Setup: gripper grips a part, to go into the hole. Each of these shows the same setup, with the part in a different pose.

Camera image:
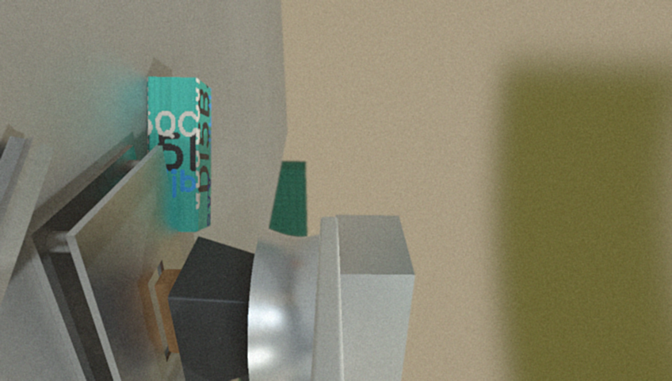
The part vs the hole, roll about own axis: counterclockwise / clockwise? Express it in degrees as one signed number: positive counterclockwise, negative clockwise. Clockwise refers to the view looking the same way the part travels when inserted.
0
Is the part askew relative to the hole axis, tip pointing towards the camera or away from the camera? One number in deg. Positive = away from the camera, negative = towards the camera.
0
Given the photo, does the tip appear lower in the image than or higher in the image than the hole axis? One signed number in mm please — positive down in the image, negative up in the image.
0
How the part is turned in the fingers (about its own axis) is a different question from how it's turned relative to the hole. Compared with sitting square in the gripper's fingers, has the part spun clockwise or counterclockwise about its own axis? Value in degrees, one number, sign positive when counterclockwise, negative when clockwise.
0
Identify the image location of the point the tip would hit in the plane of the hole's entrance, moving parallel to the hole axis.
x=164, y=312
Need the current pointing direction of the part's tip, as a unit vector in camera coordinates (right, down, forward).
[-1.00, -0.01, -0.02]
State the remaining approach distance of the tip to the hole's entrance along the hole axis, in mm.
1 mm

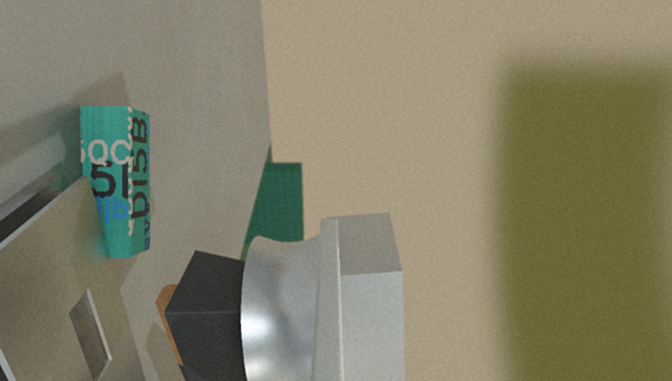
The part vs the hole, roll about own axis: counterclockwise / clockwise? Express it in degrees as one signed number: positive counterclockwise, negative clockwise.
0
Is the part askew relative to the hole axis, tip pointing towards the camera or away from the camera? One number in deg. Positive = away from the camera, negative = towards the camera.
+5
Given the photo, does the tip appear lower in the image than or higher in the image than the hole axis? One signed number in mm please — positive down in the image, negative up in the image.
-4
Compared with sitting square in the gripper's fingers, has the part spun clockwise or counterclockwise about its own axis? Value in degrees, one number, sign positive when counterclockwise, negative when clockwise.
0
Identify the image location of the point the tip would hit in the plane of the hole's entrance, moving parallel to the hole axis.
x=93, y=325
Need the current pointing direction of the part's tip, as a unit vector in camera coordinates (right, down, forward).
[-1.00, 0.08, 0.05]
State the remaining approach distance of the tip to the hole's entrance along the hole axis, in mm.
26 mm

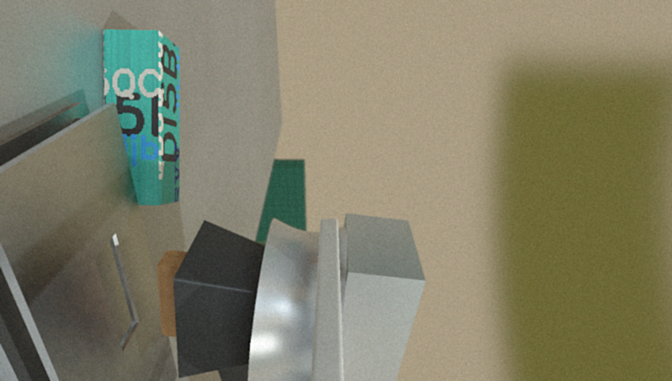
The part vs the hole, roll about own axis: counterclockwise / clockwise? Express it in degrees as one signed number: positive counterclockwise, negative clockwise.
0
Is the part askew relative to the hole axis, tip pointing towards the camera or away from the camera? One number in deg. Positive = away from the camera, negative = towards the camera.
-4
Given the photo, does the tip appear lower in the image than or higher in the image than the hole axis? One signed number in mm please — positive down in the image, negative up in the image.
0
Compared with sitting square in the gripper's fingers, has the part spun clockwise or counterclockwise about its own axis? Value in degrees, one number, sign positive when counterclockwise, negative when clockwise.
0
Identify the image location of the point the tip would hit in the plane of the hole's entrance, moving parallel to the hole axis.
x=140, y=293
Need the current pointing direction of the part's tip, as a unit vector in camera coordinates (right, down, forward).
[-0.99, -0.12, -0.06]
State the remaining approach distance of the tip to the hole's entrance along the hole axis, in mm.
7 mm
